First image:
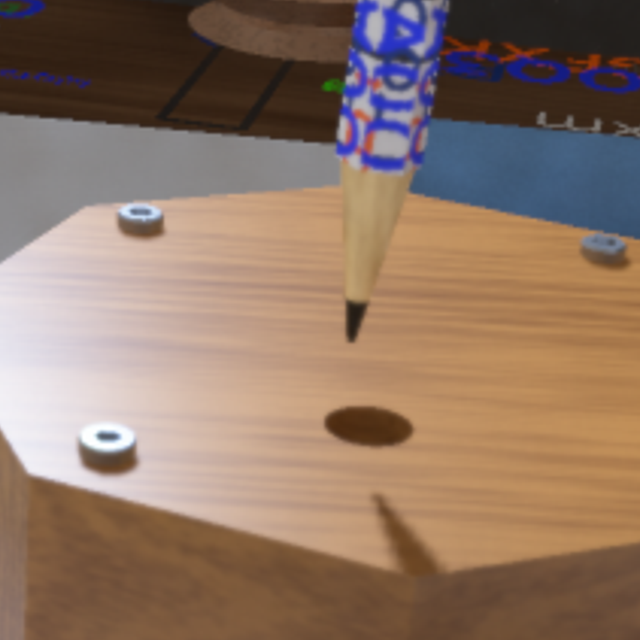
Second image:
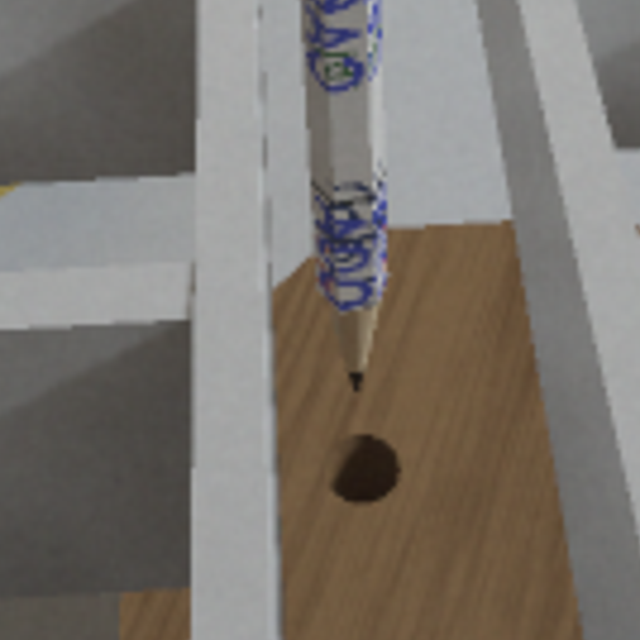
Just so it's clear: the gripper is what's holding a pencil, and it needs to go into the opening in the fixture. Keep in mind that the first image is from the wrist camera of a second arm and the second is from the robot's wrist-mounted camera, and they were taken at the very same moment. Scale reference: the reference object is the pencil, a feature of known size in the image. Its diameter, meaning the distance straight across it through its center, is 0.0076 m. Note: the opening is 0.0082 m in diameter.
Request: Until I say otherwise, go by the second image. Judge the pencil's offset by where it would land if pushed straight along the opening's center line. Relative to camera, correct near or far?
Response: Near
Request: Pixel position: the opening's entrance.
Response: (362, 468)
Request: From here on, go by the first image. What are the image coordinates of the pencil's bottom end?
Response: (350, 341)
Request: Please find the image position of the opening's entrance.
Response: (368, 426)
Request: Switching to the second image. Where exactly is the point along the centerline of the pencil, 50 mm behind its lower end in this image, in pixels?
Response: (341, 44)
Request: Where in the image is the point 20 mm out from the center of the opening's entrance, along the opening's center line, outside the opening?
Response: (354, 334)
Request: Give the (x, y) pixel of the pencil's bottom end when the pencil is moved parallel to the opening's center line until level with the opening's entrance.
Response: (360, 446)
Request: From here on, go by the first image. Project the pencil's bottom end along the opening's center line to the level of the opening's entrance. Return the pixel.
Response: (342, 429)
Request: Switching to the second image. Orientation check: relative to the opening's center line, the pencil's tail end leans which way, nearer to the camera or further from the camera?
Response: nearer
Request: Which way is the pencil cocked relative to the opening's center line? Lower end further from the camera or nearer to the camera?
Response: further
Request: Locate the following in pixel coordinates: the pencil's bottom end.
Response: (356, 389)
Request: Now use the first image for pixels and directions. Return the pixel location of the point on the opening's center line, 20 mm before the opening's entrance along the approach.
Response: (389, 221)
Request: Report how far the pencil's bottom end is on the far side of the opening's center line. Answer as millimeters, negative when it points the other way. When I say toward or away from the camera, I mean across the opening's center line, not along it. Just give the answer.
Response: -1
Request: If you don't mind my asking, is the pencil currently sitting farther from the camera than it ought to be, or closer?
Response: closer
